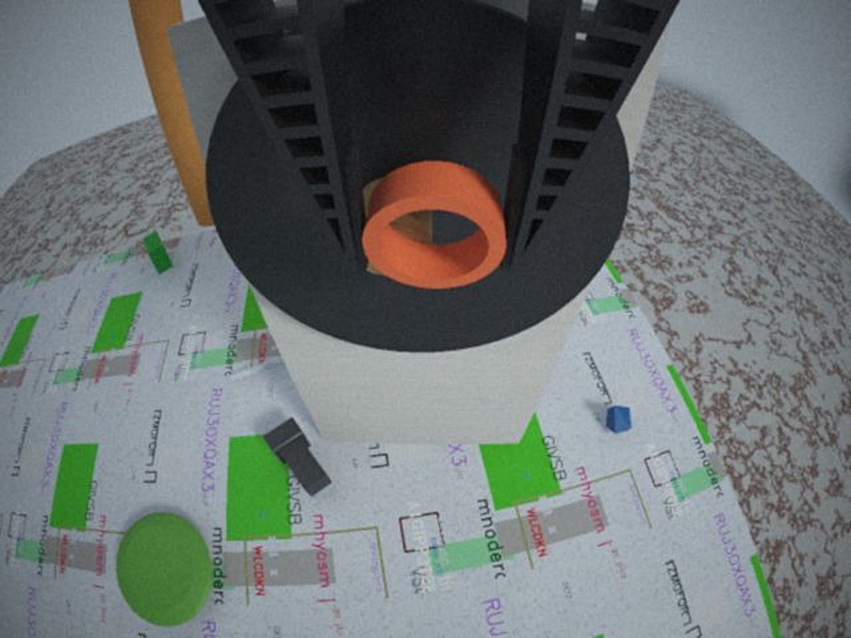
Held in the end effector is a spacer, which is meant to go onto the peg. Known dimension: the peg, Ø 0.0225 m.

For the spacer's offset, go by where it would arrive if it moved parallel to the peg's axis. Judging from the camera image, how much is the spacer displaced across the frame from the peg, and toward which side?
11 mm toward the right

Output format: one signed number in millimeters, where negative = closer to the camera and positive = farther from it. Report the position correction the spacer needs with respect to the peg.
15

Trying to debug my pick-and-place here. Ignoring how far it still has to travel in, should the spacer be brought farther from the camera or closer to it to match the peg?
Farther

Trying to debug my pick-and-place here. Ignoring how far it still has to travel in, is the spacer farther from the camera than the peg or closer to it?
Closer

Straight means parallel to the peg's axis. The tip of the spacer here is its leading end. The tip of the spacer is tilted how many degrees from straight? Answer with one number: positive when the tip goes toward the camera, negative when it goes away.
+10.6°

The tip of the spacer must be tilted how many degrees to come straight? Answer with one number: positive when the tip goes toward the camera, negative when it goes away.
-10.6°

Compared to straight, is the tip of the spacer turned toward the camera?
Yes
